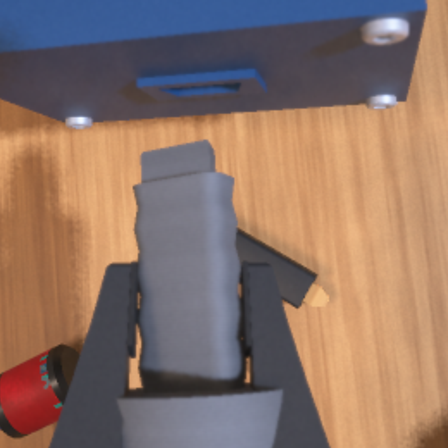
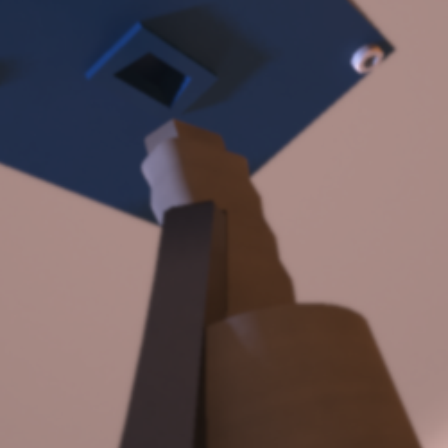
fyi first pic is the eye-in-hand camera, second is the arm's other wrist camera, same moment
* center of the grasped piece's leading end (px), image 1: (181, 149)
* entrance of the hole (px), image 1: (203, 90)
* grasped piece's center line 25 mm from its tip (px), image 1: (188, 282)
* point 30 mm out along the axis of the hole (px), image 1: (206, 247)
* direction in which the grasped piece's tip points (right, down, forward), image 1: [-0.05, -0.96, 0.26]
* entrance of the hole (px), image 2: (156, 79)
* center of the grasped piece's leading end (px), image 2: (186, 137)
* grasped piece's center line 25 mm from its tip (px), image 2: (224, 255)
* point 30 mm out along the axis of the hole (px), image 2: (222, 201)
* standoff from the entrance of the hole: 11 mm
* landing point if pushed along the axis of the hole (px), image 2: (163, 94)
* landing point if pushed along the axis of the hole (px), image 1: (180, 89)
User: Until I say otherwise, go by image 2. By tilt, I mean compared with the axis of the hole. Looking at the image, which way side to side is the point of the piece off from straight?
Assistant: Right
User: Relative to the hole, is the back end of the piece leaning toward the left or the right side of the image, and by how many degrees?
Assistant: Toward the left side, 8 degrees
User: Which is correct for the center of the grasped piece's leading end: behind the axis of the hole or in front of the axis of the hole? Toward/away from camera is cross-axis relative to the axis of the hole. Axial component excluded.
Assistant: behind
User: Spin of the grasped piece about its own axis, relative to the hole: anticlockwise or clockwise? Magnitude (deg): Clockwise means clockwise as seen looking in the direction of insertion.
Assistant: 13 degrees anticlockwise
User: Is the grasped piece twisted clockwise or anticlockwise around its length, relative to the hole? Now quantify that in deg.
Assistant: 13 degrees anticlockwise
